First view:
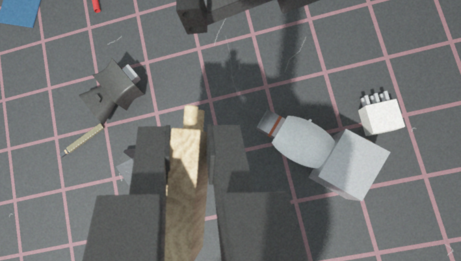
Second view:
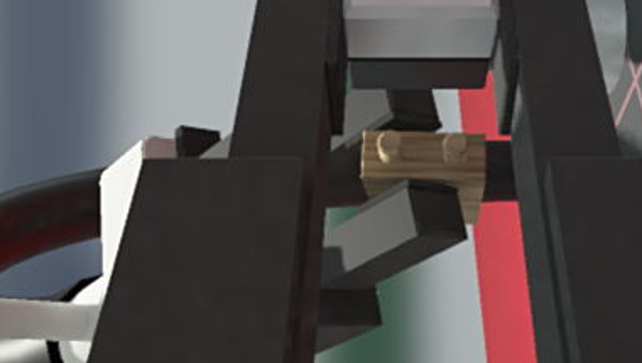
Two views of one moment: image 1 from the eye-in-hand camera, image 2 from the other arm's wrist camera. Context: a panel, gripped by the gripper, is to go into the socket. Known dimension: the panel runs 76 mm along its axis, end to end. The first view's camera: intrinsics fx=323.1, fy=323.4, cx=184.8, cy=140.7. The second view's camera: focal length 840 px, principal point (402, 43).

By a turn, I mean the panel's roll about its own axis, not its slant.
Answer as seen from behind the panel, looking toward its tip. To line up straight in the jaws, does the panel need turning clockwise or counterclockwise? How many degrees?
Clockwise, 14°

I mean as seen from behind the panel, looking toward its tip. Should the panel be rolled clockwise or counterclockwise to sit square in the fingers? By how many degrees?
Clockwise, 14°
